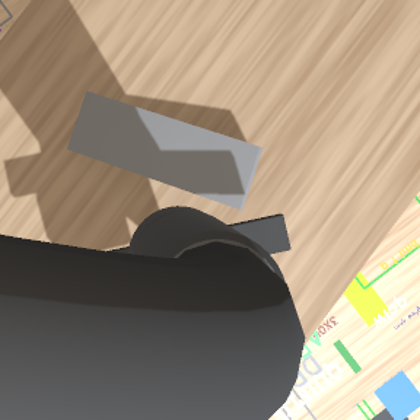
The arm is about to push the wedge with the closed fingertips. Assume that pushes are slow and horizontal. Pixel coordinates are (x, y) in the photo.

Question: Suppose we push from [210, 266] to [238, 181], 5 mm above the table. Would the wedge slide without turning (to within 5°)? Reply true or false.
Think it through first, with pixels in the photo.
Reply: In the photo, it goes mostly up.
The center of mass is at [183, 156].
The push's line passes right of the center of mass.
Pushing up, right of the center of mass, turns it counterclockwise.
Answer: false
